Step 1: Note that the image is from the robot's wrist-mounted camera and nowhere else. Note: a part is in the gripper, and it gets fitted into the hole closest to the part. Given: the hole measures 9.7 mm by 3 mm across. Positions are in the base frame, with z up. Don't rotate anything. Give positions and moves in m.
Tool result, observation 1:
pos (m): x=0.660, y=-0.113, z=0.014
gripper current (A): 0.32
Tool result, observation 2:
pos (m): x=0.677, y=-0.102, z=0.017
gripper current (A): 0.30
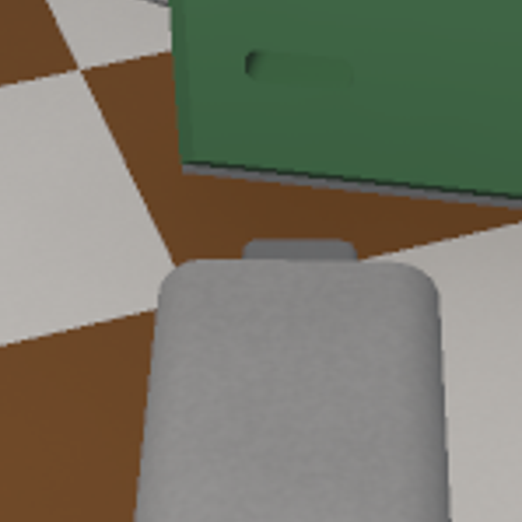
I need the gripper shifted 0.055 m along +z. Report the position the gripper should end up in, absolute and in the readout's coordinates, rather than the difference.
x=0.677, y=-0.102, z=0.072

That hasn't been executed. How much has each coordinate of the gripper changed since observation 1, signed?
x=0.017, y=0.011, z=0.003

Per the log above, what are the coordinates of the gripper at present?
x=0.677, y=-0.102, z=0.017

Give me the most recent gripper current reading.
0.30 A
